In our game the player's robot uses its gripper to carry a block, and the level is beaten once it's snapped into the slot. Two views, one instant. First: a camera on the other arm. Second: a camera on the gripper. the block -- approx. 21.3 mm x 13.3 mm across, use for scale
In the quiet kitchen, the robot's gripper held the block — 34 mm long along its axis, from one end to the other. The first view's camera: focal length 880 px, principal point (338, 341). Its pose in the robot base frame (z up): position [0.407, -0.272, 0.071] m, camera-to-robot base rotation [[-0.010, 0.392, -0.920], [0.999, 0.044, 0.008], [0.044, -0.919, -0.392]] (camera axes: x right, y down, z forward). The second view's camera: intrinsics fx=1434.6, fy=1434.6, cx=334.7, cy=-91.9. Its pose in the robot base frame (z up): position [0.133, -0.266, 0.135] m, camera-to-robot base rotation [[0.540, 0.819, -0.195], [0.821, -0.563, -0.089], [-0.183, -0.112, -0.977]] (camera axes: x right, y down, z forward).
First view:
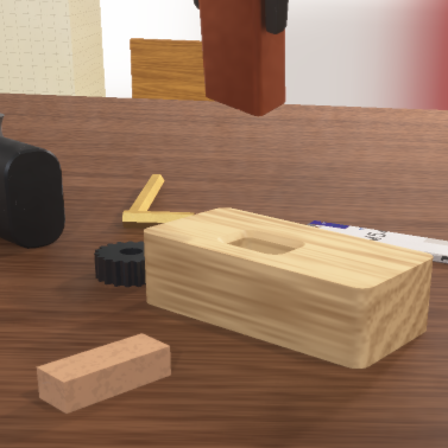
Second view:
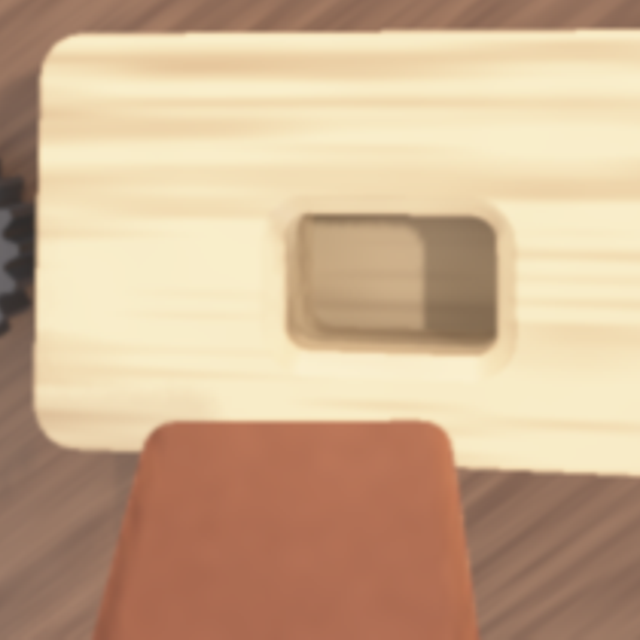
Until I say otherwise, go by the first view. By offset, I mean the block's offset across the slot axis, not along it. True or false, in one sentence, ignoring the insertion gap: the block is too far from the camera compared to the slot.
False, it is not too far from the camera.

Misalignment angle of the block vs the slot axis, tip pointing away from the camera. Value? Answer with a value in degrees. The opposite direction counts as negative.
18

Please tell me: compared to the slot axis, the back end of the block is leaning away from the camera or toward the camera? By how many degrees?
toward, 18°

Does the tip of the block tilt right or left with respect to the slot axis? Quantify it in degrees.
right, 2°

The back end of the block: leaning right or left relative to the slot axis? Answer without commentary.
left
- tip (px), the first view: (245, 99)
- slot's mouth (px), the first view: (261, 241)
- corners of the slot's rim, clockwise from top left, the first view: (220, 239), (248, 230), (302, 243), (275, 253)
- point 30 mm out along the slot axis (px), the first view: (262, 146)
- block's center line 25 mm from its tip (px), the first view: (241, 13)
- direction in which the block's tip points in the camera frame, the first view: [-0.03, 0.75, 0.66]
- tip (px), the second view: (298, 508)
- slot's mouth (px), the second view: (386, 286)
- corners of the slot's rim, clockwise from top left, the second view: (280, 214), (495, 217), (497, 362), (279, 354)
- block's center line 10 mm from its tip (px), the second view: (293, 599)
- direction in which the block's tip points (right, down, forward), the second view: [0.01, -0.16, 0.99]
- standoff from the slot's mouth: 45 mm
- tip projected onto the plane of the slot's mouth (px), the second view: (392, 374)
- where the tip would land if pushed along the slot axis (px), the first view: (245, 247)

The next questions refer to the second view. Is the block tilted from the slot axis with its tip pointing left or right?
left

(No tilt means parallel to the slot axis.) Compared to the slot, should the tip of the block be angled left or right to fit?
Right.
